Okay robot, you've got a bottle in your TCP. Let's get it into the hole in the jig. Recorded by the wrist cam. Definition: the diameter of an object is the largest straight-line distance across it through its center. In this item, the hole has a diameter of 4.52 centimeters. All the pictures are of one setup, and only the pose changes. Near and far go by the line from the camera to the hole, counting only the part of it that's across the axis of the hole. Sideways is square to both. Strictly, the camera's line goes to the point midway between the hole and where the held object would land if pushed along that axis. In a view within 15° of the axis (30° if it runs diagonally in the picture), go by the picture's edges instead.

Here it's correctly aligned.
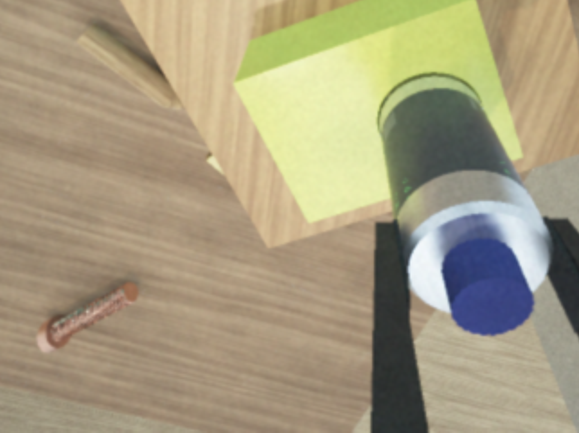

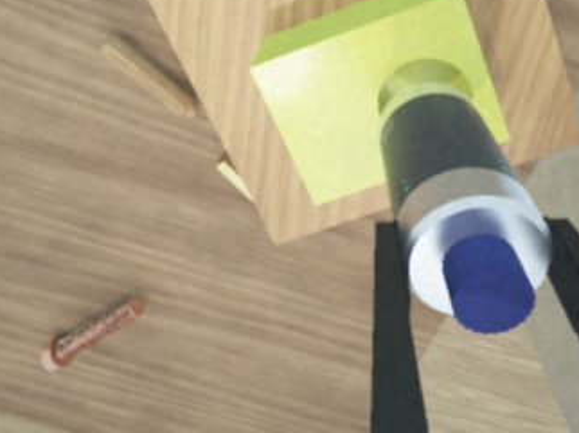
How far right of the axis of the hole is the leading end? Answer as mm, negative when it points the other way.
-3
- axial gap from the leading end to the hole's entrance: 23 mm

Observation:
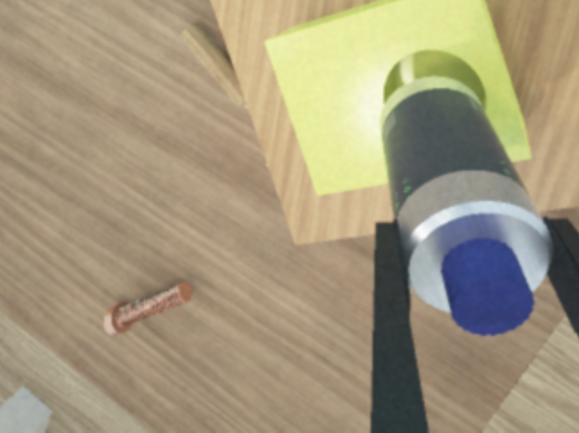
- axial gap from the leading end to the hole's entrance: 10 mm

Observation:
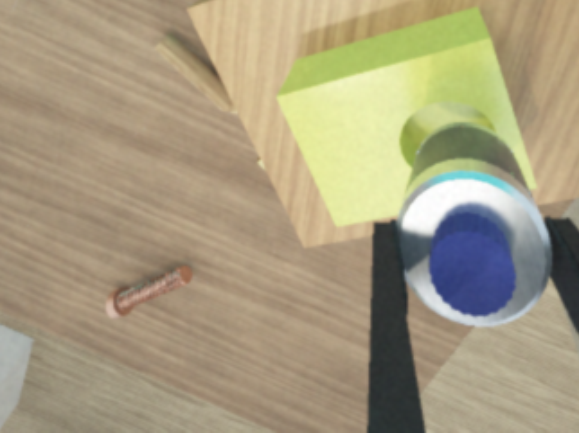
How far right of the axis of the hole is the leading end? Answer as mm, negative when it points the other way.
6
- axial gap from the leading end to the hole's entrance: 19 mm
